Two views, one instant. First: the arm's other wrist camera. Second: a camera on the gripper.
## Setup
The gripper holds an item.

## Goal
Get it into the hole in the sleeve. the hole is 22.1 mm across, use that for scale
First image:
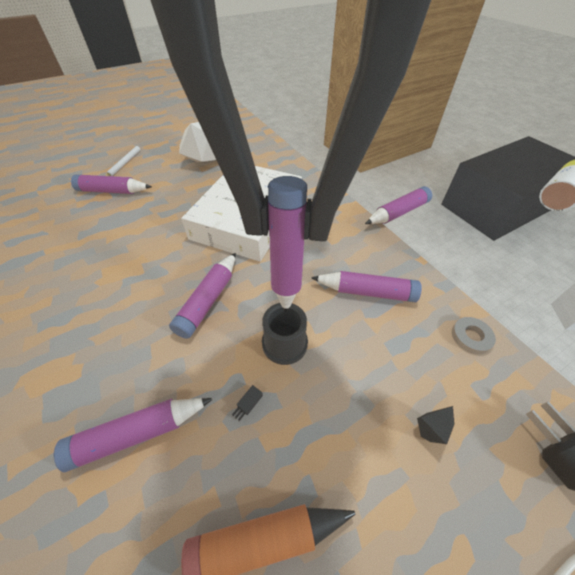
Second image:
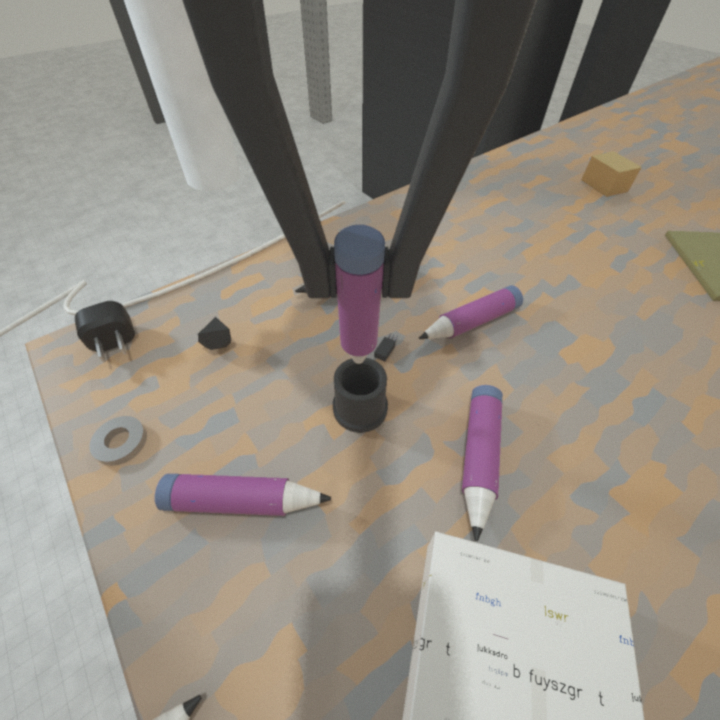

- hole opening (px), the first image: [284, 320]
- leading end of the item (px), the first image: [285, 311]
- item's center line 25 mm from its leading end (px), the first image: [286, 282]
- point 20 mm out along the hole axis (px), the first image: [284, 302]
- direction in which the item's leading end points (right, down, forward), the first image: [-0.01, 0.73, 0.68]
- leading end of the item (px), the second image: [358, 364]
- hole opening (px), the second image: [360, 377]
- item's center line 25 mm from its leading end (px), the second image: [358, 338]
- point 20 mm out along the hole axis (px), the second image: [360, 355]
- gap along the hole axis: 11.5 mm
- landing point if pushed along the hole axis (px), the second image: [358, 377]
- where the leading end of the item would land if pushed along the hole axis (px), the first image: [286, 320]

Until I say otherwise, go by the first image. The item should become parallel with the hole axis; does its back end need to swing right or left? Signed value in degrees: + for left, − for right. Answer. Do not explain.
1

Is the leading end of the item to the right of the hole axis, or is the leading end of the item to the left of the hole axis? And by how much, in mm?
0.9 mm right

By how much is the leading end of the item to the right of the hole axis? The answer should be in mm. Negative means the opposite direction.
0.9

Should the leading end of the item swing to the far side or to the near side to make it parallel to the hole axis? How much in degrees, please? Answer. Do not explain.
7 deg to the far side

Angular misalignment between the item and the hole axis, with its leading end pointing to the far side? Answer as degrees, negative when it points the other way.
-7
